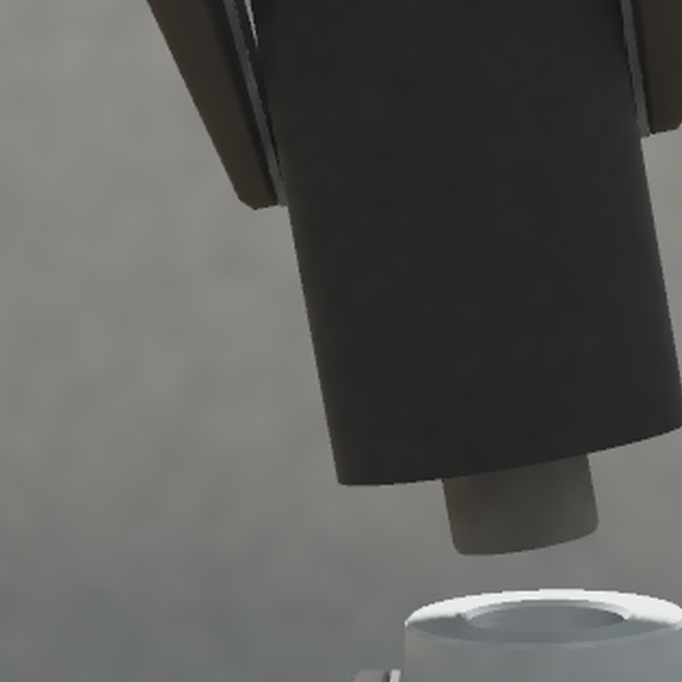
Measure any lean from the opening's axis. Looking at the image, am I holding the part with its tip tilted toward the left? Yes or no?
No
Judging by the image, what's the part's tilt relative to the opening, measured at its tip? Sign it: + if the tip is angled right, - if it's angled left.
8°
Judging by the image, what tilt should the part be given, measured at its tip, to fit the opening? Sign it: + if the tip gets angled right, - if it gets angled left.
-8°
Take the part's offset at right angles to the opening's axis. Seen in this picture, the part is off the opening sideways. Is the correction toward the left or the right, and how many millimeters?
Toward the right, 1.4 mm
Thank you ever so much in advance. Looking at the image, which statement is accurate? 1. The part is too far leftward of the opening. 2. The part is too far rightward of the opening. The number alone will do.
1
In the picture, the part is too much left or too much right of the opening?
Too much left
